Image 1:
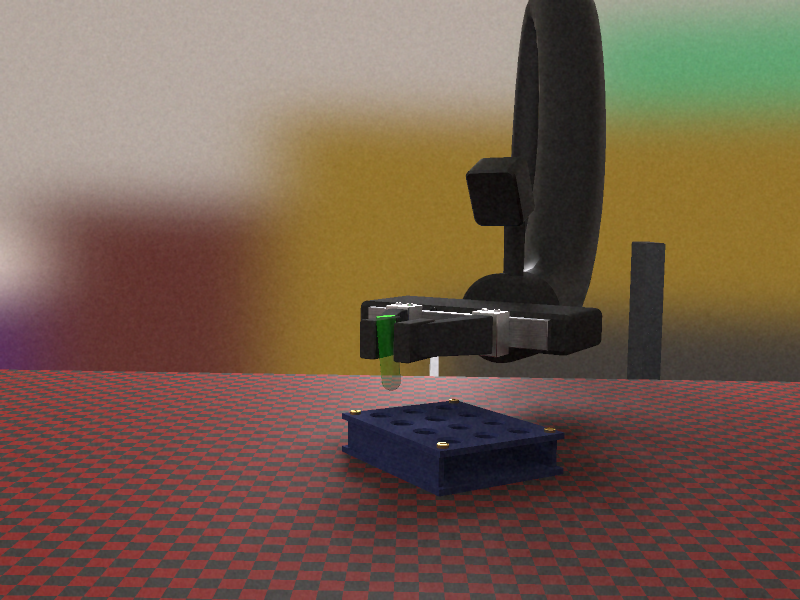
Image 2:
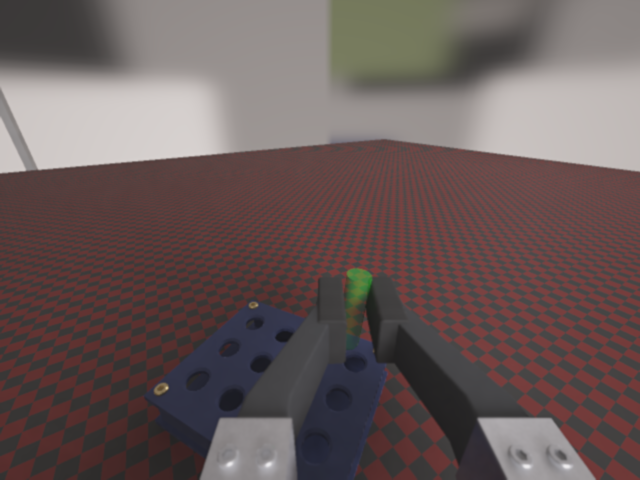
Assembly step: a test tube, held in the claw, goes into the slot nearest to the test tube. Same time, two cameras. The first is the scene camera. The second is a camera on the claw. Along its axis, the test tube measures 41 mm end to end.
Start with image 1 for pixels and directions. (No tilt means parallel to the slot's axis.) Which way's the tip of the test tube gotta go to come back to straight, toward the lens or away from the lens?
Away

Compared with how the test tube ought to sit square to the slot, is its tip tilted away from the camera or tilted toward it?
Toward it

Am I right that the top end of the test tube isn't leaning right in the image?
Yes

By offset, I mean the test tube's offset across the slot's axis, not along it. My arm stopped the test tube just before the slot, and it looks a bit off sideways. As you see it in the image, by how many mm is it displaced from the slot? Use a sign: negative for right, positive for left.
-5.5 mm
